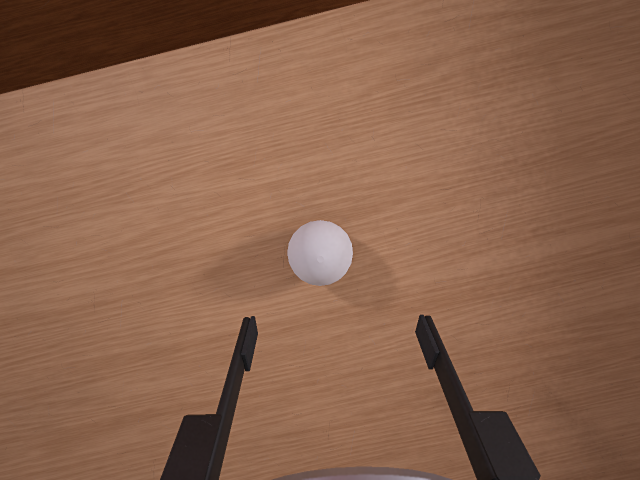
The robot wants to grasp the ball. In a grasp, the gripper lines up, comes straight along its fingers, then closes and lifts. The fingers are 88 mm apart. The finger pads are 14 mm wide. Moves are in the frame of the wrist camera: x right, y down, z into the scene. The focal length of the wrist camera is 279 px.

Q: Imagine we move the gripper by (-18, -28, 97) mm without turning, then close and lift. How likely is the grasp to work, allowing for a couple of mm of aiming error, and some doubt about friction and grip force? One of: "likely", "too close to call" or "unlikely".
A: likely

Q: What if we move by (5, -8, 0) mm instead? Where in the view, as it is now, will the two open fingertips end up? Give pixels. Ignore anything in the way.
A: (265, 310) and (425, 309)

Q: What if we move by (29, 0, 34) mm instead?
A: (312, 309) and (443, 308)

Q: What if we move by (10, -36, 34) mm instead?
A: (283, 255) and (414, 254)

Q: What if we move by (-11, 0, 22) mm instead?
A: (247, 313) and (386, 312)
